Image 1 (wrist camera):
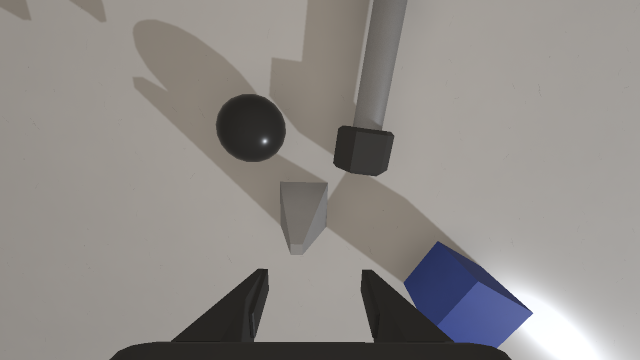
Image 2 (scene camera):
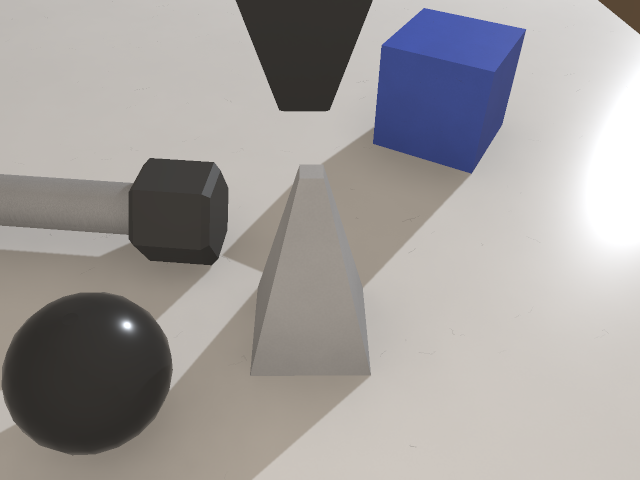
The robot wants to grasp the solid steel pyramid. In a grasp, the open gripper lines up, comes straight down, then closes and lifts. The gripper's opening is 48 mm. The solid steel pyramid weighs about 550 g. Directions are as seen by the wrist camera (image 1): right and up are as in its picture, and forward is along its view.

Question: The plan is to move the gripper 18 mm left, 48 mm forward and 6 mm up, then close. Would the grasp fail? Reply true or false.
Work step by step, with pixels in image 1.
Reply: Open fingertips: (259, 241) and (325, 242)
Their height above the table: 63 mm
Way in: clear.
The fingers overlap it by 17 mm from their tips.
Width at the pads: 15 mm
Once gripped, the pads press on it about 15° from head-on.
Weight: about 550 g
Center of mass: (302, 214), 3 mm horizontally from the middle of where it's gripped
The pads can hold that.
Answer: false
